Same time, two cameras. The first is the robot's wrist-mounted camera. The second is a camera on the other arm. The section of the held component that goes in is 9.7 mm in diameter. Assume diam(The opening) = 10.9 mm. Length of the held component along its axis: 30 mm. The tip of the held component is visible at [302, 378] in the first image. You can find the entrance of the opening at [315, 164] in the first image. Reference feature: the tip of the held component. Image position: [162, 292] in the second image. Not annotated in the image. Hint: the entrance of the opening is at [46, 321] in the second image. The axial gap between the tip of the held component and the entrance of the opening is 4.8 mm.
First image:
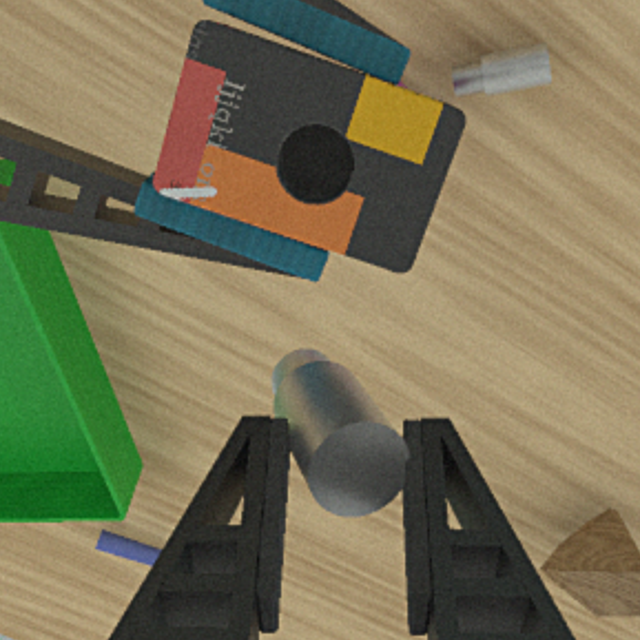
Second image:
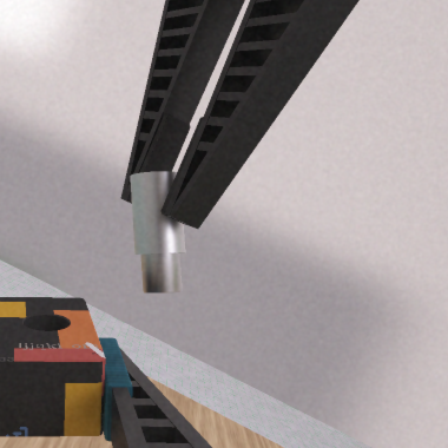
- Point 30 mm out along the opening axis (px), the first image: [306, 194]
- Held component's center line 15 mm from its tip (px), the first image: [328, 420]
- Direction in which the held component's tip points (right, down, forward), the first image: [-0.25, -0.38, 0.89]
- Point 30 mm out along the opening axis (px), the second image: [49, 195]
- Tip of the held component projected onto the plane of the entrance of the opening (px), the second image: [161, 311]
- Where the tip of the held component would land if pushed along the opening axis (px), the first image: [304, 367]
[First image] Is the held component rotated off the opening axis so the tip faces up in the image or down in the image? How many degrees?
3° up
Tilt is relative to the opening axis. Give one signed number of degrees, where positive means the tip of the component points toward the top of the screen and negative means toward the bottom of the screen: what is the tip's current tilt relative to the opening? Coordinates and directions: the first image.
3
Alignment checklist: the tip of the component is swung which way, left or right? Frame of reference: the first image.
left
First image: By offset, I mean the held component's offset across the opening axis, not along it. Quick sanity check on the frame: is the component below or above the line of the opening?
Below
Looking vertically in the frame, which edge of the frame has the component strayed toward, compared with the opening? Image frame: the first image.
The bottom edge
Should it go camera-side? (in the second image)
Yes.
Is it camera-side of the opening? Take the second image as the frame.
No.
